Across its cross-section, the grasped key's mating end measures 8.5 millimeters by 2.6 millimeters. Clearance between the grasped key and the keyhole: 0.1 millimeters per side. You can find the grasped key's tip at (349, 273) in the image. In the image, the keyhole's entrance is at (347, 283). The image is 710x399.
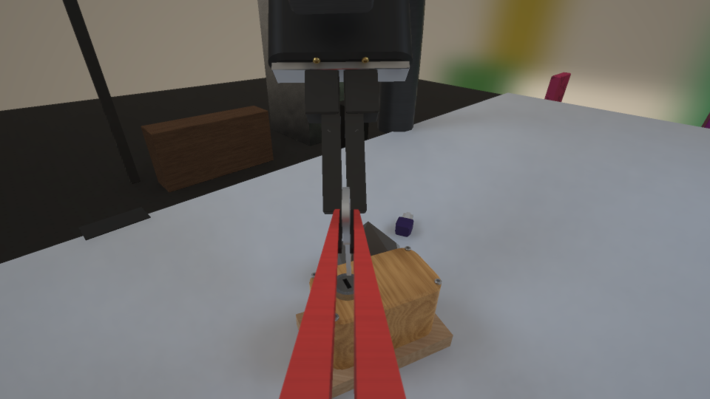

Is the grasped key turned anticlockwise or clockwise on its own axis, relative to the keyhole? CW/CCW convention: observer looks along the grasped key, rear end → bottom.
Clockwise
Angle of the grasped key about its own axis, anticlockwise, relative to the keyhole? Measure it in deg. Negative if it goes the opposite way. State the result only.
-24
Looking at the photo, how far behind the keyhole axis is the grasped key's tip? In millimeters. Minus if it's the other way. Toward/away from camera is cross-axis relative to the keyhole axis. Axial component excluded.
-3.7
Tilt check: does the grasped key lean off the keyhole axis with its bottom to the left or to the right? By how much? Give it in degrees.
Right, 3 degrees
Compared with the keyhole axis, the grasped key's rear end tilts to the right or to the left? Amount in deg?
Left, 3 degrees
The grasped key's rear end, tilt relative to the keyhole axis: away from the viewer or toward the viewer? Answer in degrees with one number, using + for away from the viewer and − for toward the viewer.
-6
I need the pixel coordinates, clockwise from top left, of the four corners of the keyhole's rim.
(342, 279), (346, 278), (351, 287), (347, 288)
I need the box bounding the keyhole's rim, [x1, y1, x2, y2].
[342, 278, 351, 288]
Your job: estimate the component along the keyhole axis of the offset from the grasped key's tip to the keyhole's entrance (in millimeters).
12.1 mm
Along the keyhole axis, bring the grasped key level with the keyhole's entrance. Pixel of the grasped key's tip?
(348, 287)
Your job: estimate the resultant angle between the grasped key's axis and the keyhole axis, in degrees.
7 degrees
